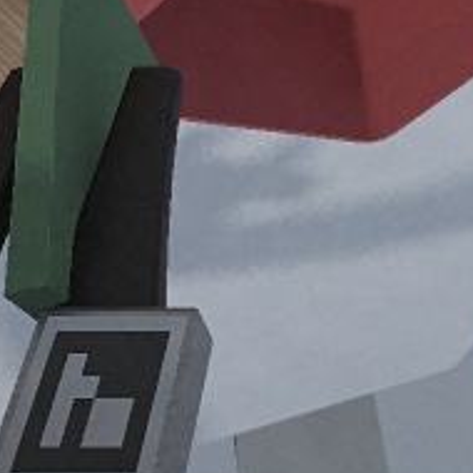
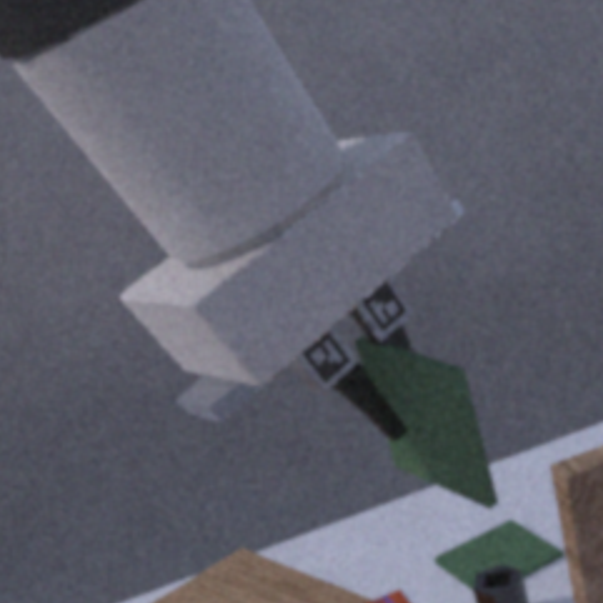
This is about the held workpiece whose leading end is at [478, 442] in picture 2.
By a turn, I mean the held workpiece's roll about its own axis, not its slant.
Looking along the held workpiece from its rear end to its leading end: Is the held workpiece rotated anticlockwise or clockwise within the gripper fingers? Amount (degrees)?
15.3° anticlockwise
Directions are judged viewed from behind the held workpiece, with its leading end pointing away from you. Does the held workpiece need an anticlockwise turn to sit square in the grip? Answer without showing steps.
No
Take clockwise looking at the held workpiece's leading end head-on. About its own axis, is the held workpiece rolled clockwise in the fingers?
Yes
